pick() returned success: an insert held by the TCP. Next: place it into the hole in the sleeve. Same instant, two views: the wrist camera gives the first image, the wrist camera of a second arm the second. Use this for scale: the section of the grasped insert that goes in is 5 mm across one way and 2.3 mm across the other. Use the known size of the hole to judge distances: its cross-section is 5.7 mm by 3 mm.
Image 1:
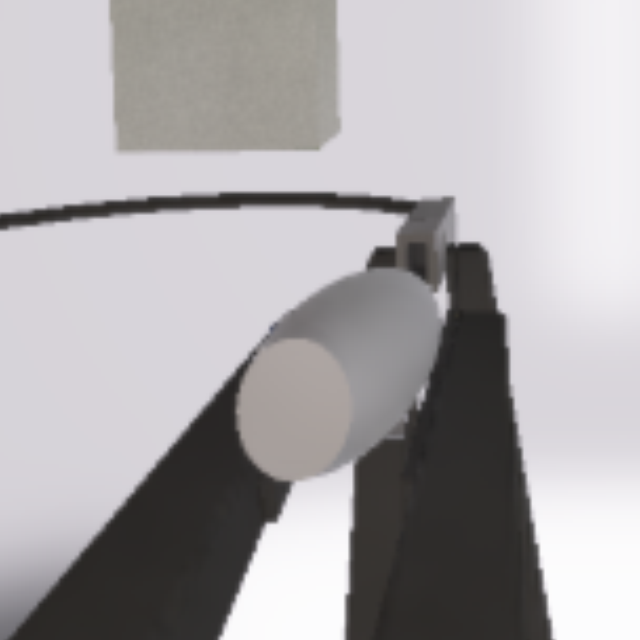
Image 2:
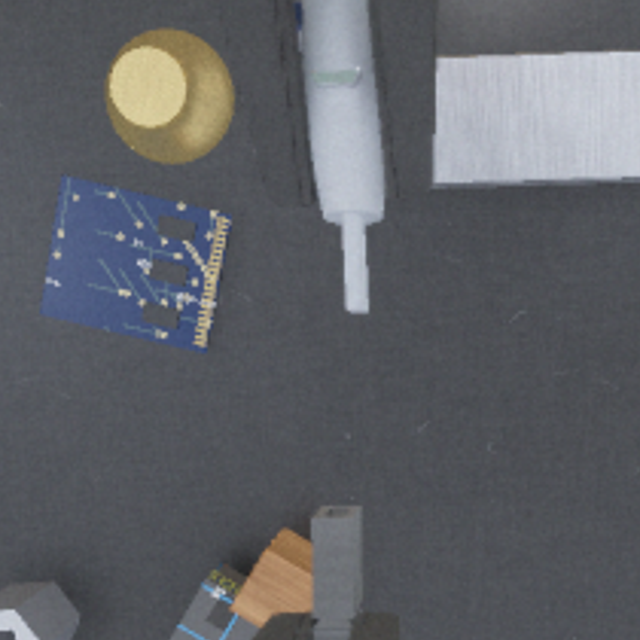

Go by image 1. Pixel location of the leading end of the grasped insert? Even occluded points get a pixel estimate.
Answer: (420, 305)
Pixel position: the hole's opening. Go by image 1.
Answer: (416, 262)
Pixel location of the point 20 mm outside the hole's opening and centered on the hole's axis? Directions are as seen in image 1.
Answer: (400, 292)
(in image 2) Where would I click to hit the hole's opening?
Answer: (336, 512)
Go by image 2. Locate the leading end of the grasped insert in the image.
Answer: (357, 310)
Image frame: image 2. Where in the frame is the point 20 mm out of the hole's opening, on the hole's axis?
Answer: (335, 372)
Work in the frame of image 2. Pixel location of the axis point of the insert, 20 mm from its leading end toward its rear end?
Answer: (351, 168)
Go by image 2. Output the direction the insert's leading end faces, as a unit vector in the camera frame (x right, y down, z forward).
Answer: [0.05, 1.00, -0.01]
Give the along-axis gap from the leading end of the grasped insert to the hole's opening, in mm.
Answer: 28.6
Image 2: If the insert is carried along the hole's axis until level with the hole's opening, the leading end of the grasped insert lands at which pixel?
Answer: (360, 512)
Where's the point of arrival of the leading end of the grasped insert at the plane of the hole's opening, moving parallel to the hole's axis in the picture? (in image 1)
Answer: (440, 262)
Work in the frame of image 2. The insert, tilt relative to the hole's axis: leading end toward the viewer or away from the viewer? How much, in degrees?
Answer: 6 degrees toward
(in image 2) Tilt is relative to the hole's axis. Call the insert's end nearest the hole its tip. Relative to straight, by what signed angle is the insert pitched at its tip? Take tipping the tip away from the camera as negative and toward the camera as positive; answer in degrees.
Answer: +6°
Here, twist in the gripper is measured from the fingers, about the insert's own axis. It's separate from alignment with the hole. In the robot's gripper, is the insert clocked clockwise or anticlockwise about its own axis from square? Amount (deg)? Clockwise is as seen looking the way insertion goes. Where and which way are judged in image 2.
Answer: Can't tell exactly from this view: somewhere between 13 degrees clockwise and 15 degrees anticlockwise. A closer look or another angle would help.
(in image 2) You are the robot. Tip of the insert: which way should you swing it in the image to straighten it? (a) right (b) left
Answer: b
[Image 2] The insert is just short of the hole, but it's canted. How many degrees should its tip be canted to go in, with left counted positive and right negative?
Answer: +2°
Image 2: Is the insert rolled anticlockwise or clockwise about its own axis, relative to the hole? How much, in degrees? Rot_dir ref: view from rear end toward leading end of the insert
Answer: Unclear from this view: probably between 24 degrees clockwise and 4 degrees anticlockwise. A closer look or another angle would help.
